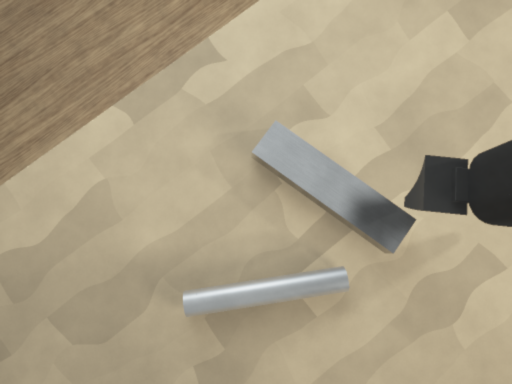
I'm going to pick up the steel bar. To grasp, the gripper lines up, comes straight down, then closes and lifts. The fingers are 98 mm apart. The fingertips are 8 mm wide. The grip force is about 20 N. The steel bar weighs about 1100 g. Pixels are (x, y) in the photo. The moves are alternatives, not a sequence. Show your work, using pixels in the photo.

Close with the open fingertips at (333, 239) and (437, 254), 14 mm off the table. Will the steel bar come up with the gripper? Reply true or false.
Way in: clear.
The fingers overlap it by 9 mm from their tips.
They meet a corner or a slope.
That's too steep for friction to hold.
Answer: false

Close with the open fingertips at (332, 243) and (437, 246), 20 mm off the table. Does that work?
Way in: clear.
The fingers overlap it by 3 mm from their tips.
They meet a corner or a slope.
That's too steep for friction to hold.
Answer: No

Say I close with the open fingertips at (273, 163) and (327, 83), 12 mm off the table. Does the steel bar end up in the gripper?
Way in: a finger hits the steel bar at (271, 158).
Answer: No

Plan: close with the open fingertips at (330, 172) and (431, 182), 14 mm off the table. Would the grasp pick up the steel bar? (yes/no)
Way in: a finger hits the steel bar at (332, 166).
Answer: no

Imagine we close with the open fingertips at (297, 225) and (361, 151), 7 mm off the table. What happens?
Way in: clear.
The fingers overlap it by 16 mm from their tips.
Width at the pads: 39 mm
Once gripped, the pads press on it about 5° from head-on.
Weight: about 1100 g
Center of mass: (330, 187), 1 mm horizontally from the middle of where it's gripped
The pads can hold that.
Answer: It's held firmly, and lifts cleanly.
